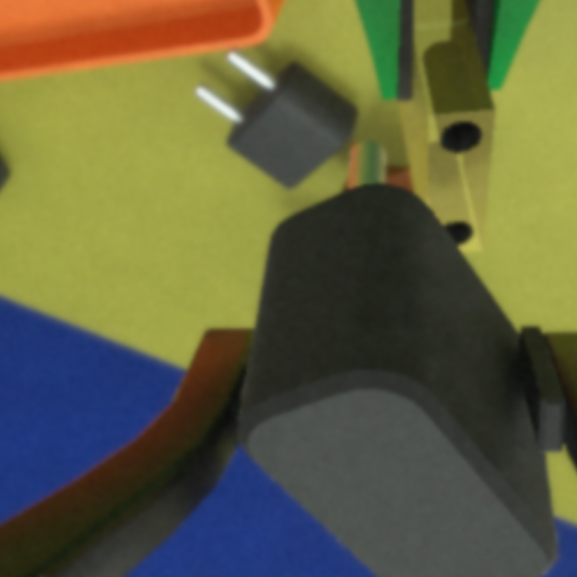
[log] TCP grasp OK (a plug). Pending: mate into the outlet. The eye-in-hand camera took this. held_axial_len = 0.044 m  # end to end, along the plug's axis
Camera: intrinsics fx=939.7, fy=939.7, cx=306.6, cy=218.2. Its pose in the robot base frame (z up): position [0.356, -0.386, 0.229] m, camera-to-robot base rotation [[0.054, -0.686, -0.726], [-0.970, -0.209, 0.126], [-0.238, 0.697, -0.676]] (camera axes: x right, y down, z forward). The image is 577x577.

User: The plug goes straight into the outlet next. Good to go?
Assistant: Not yet. Tilt the plug's rear end 6° right and 8° away from the camera, pivoting on its tip. Turn it 29° clockwise, as seen from its rear end. Shift the plug 7 mm right and 8 mm away from the camera. Then push it straight in.
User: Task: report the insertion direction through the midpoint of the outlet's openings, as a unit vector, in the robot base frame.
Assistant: [0.00, 0.28, -0.96]
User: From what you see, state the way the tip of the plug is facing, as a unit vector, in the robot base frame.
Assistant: [-0.10, 0.15, -0.98]
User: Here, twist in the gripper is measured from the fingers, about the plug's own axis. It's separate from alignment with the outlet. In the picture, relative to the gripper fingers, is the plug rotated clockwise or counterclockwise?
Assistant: It's rotated counterclockwise.
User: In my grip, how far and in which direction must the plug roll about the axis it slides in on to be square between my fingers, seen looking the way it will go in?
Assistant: 29° clockwise
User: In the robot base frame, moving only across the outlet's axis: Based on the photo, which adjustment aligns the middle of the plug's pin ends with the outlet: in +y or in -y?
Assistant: -y
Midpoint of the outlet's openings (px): (457, 188)
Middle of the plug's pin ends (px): (406, 205)
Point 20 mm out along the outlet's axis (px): (483, 302)
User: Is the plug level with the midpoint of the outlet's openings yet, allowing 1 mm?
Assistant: No
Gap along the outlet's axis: 9 mm
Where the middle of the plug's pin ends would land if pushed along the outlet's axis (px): (398, 158)
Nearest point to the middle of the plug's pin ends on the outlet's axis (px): (468, 235)
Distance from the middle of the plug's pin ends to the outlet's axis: 11 mm
